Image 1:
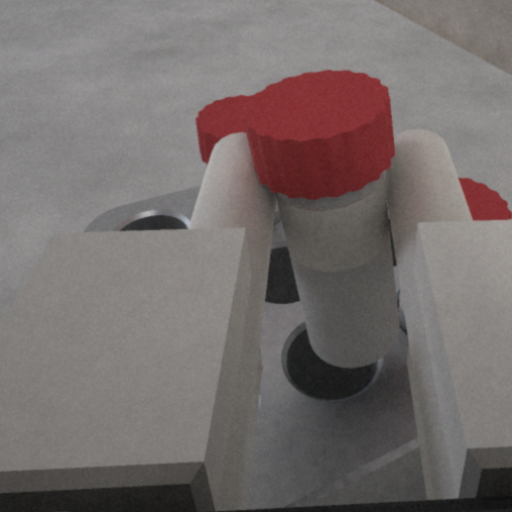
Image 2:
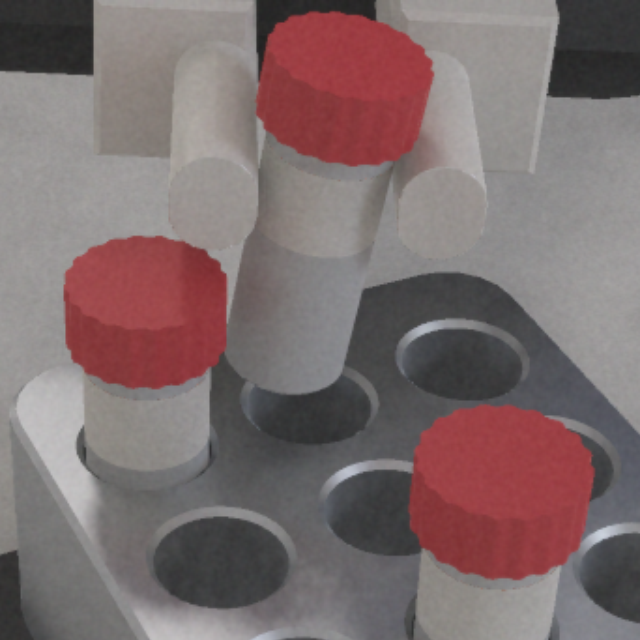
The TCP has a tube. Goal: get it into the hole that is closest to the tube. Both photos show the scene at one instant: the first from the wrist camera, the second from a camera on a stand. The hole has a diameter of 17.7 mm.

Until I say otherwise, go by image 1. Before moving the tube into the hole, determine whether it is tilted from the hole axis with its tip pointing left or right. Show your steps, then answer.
Tip at (354, 331)
30 mm back along its center line: (333, 204)
If it were straight, that would be at (360, 203)
The difference has a component of 27.0 px left
At about 6.28 px/mm, that's 27.0 / 6.28 = 4.3 mm
Its top leans asin(4.3 / 30) = 8° that way, so its tip points right
So: Right
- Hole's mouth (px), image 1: (332, 354)
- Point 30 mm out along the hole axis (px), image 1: (334, 235)
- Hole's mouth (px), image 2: (309, 400)
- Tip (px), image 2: (282, 359)
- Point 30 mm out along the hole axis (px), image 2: (319, 222)
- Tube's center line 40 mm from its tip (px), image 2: (338, 114)
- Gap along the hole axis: 6.8 mm
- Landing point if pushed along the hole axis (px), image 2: (280, 398)
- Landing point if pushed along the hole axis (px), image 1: (353, 355)
